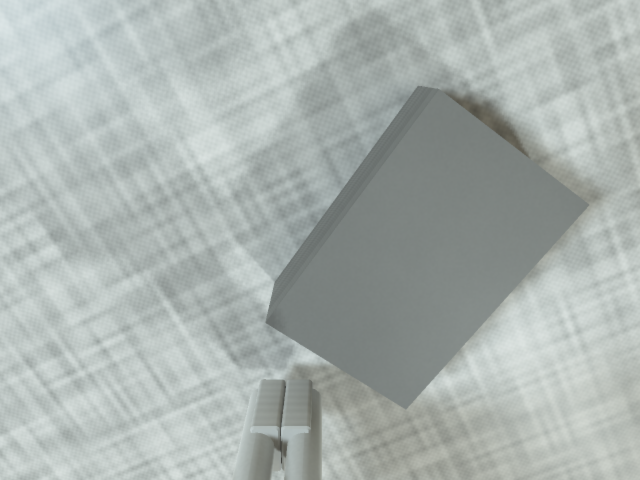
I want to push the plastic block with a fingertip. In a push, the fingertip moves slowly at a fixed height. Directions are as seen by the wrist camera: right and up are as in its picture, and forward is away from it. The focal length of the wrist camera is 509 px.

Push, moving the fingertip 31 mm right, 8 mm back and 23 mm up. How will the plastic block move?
It slides, and turns counterclockwise by about 20° (seen from above).

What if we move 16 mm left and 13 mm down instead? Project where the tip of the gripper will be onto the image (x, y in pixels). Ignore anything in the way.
(228, 446)
